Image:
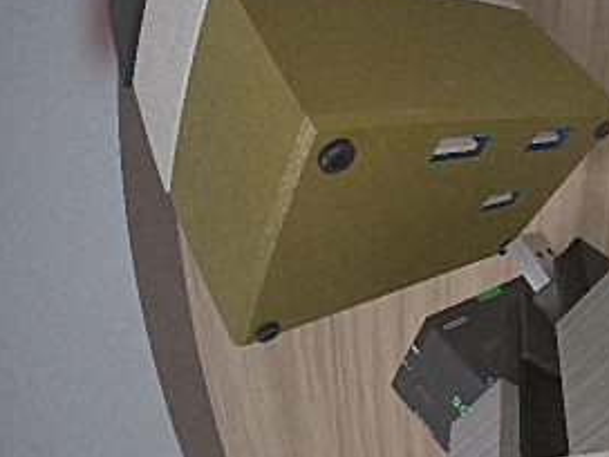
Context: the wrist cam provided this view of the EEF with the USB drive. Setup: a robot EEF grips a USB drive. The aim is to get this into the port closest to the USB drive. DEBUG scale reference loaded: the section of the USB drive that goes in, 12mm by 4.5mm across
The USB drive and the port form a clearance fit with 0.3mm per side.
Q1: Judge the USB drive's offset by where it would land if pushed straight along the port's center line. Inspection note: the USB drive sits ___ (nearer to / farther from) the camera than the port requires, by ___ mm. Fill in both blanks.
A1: Farther from, 2.5 mm

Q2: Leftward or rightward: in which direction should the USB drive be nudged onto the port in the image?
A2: Rightward

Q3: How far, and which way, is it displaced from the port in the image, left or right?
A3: 1.8 mm left

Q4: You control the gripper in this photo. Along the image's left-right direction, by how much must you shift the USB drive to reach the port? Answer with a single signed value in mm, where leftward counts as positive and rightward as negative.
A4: -1.8 mm
